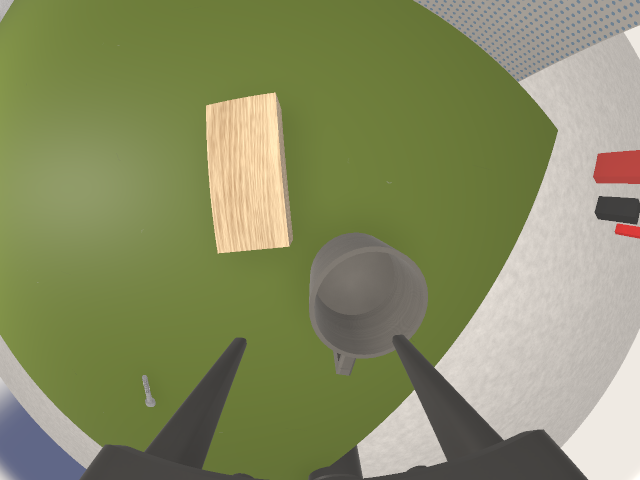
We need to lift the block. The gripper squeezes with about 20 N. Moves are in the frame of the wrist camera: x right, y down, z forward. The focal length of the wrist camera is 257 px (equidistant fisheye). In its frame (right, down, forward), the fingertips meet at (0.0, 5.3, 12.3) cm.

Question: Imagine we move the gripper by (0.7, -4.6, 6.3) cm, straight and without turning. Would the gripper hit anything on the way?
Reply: Yes.

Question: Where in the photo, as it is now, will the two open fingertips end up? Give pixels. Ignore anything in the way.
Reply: (276, 249) and (379, 248)

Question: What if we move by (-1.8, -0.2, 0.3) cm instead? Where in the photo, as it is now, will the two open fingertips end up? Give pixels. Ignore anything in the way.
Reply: (217, 334) and (358, 336)

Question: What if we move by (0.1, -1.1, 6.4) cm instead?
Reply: (270, 295) and (371, 294)

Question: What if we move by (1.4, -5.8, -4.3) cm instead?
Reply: (244, 224) and (465, 224)

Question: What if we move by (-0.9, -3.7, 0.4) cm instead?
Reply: (229, 271) and (377, 270)
